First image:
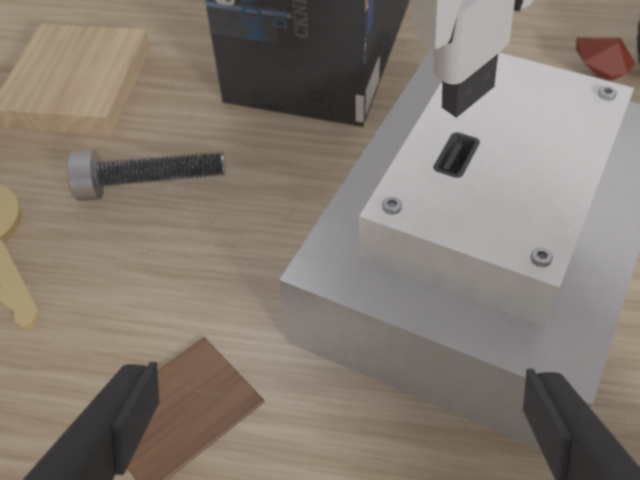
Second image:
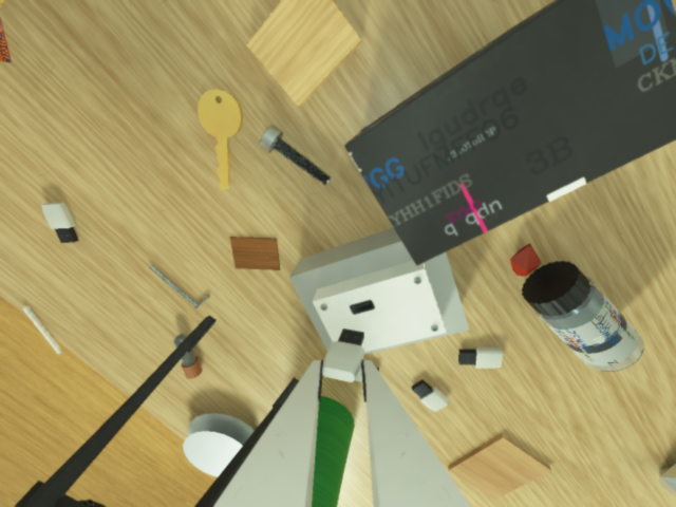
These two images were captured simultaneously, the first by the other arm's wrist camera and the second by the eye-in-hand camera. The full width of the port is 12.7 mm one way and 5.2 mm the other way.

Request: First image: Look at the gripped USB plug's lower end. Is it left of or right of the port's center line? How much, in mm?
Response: Right, 0.5 mm
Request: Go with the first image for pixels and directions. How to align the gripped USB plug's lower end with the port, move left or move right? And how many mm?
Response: Left, 0.5 mm
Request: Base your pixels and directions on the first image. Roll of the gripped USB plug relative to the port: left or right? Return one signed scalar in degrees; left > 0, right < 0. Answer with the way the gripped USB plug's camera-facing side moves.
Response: +22
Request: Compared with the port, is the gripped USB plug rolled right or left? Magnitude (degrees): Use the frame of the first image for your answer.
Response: Left, 22°
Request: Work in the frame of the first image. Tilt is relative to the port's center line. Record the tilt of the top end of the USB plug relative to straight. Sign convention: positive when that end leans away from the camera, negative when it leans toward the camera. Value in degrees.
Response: -9°
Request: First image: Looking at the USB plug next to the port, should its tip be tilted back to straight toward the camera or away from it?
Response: Its tip should be tilted back toward the camera.
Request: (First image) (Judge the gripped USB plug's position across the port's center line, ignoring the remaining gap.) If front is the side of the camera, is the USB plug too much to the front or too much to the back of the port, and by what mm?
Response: Too much to the front, 4.3 mm.
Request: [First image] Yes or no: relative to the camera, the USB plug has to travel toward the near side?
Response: No
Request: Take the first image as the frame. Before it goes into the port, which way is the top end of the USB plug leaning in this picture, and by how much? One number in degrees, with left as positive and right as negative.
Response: 3°
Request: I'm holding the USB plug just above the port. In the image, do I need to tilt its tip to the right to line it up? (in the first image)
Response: No
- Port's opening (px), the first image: (456, 154)
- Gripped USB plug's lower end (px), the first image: (468, 97)
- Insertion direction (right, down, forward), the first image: [0.03, 0.63, 0.78]
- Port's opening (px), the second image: (362, 307)
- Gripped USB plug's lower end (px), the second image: (353, 333)
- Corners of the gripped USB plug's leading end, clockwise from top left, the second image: (342, 327), (364, 331), (364, 338), (343, 334)
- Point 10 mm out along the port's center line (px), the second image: (361, 317)
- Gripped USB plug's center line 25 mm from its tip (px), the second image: (340, 366)
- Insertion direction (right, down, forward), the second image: [0.12, -0.42, 0.90]
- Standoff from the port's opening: 21.1 mm
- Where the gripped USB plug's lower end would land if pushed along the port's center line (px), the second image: (356, 311)
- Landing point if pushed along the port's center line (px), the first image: (457, 167)
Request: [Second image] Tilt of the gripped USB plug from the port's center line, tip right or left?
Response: Right
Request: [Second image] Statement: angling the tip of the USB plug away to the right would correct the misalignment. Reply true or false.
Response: false
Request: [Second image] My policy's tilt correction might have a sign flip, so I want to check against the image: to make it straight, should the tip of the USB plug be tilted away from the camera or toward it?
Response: The tip should be tilted away from the camera.
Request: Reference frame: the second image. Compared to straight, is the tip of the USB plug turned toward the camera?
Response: Yes
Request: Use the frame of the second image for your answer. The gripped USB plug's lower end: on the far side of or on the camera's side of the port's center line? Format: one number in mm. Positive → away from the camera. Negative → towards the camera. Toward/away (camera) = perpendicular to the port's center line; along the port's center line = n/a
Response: +3.2
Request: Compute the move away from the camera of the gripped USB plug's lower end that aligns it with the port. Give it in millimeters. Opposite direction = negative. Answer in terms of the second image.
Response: -3.2
